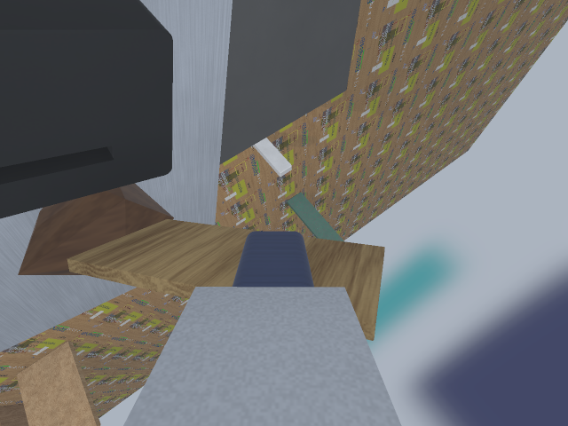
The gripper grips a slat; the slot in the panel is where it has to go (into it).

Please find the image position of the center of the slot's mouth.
[28, 170]
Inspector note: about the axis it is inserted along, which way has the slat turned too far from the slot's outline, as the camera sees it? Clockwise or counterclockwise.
clockwise
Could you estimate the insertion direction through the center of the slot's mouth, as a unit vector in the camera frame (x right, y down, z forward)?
[-0.58, -0.71, 0.41]
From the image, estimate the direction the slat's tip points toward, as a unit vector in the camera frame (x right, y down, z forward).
[-0.94, -0.09, 0.34]
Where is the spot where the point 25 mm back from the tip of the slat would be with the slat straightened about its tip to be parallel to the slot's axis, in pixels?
[151, 291]
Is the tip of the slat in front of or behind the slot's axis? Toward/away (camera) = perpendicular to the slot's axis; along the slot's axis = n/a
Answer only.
behind
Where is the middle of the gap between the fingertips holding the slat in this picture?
[275, 258]
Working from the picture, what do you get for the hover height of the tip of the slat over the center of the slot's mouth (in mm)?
18.8
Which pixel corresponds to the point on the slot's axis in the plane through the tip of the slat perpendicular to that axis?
[44, 211]
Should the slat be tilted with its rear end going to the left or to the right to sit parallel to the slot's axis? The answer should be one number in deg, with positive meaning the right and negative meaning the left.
-33
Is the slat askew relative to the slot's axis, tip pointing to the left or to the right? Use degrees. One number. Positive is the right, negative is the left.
-33
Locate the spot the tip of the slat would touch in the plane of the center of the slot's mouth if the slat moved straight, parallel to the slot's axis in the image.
[109, 207]
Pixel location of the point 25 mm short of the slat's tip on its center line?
[177, 249]
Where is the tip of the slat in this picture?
[126, 240]
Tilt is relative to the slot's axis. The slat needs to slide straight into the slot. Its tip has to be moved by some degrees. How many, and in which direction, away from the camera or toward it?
28 degrees, toward the camera.
